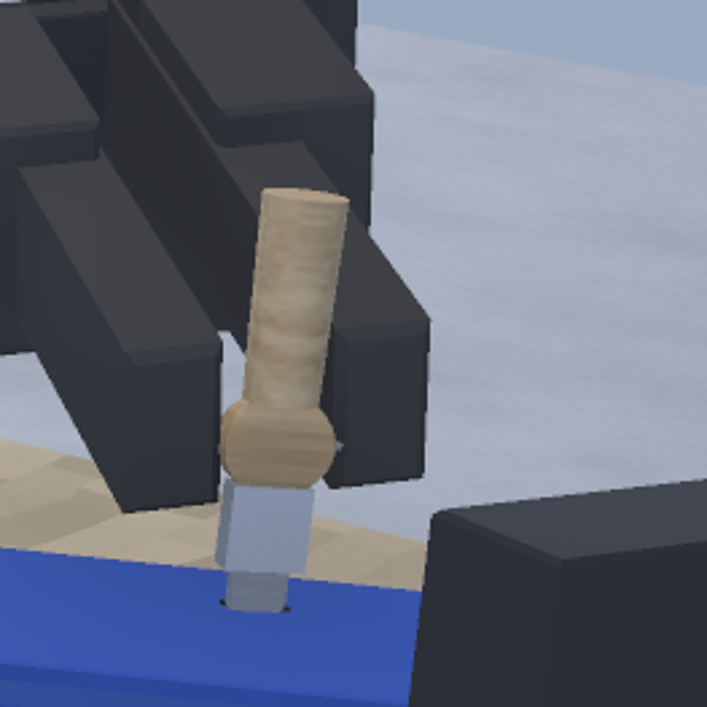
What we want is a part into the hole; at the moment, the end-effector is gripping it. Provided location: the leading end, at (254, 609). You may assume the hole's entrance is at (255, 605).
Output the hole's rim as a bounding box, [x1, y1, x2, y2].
[220, 599, 290, 611]

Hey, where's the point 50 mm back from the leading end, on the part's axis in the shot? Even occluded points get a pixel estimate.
(301, 234)

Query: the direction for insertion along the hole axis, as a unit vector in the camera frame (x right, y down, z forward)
[-0.11, 0.97, 0.22]

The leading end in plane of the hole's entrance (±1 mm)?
yes

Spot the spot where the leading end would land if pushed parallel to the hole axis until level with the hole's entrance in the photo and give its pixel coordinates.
(253, 611)

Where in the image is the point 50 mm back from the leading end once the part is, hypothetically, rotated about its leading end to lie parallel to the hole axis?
(296, 237)

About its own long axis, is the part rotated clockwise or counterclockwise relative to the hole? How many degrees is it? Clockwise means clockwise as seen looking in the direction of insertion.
counterclockwise, 15.7°

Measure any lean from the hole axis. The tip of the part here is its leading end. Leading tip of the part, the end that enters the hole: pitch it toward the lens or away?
Away

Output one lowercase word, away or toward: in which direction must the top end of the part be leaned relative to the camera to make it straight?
toward

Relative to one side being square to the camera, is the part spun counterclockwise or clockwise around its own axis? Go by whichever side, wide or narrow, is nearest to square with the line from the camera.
counterclockwise

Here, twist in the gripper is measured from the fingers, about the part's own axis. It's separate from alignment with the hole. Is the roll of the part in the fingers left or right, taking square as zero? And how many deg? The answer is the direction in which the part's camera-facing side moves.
0.0°

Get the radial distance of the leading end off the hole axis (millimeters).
2.8 mm
